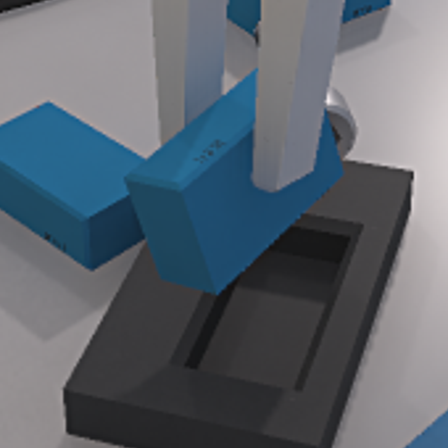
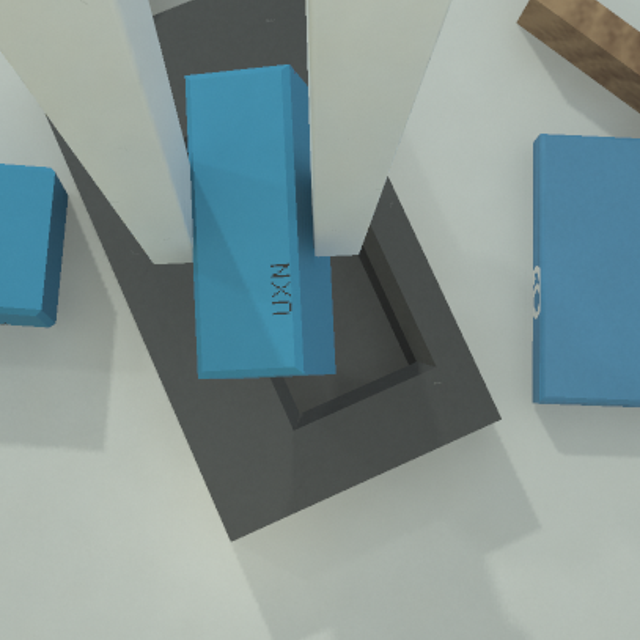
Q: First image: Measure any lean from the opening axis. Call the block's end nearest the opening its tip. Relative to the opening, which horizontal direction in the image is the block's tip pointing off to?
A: Right
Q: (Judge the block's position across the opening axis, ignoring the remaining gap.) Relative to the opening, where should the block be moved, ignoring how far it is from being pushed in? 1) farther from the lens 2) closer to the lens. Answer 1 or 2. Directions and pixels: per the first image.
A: 2
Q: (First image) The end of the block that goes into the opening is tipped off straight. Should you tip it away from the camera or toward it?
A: away
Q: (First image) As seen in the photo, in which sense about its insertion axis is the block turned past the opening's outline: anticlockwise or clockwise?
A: clockwise
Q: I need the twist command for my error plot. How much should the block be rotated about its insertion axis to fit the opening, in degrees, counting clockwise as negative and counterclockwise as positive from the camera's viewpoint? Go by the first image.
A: 21.9°
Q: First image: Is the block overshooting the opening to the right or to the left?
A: left
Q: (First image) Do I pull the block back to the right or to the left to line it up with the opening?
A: right
